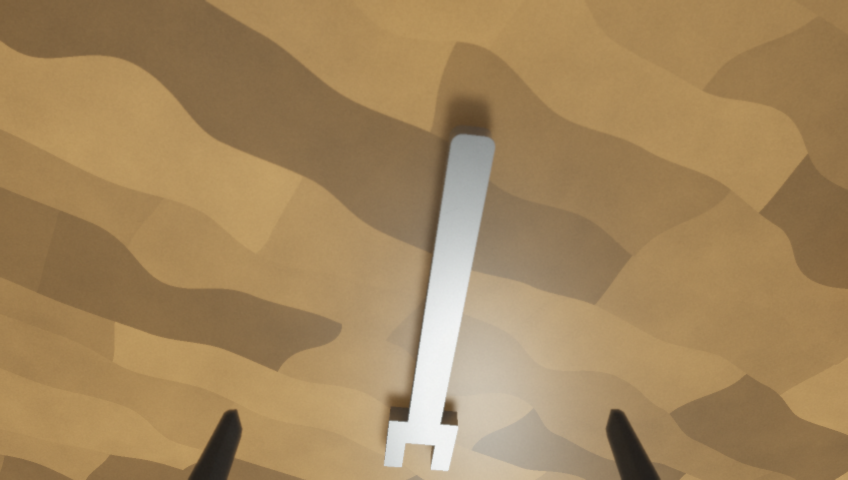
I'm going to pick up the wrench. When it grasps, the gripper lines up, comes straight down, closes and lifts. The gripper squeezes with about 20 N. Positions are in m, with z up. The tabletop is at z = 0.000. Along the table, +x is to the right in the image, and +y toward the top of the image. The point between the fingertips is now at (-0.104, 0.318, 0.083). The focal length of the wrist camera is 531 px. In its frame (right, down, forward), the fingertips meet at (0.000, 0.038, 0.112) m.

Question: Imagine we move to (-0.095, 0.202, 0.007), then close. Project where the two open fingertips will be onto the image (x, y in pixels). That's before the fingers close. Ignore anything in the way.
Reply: (356, 454) and (530, 454)

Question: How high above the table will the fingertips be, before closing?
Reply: 0.007 m

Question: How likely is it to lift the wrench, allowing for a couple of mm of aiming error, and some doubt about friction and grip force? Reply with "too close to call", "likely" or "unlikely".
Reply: too close to call
